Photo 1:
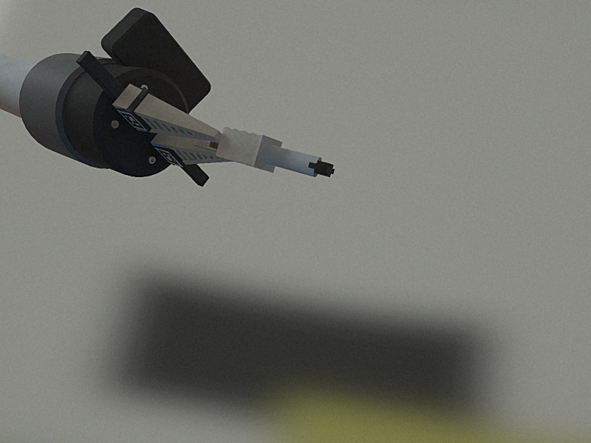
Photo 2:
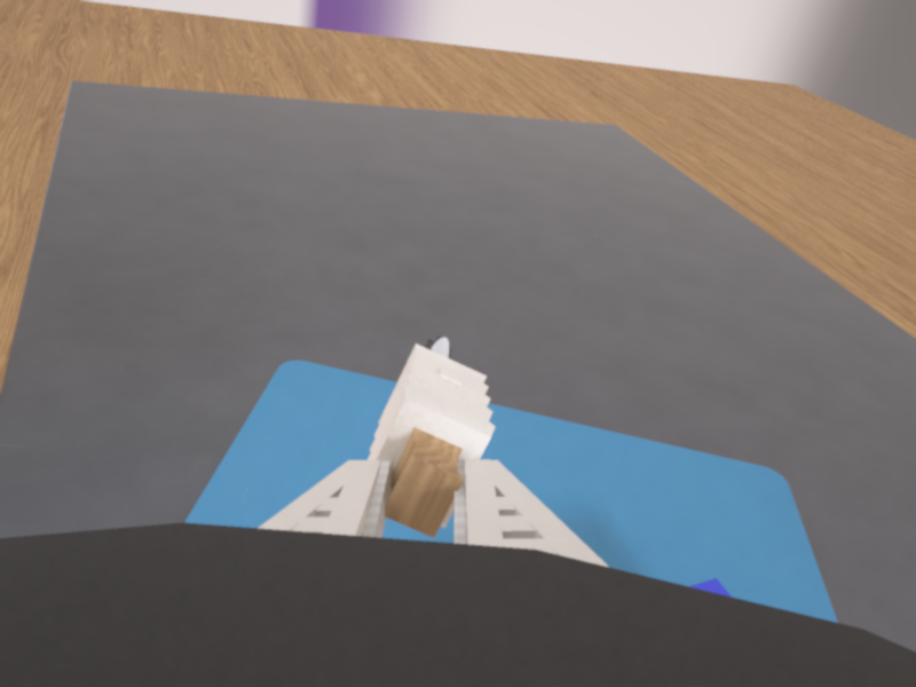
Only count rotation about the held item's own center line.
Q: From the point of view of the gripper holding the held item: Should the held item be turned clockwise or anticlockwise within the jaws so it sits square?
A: Anticlockwise

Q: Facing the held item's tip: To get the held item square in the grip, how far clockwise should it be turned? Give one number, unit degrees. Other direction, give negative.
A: 25.4
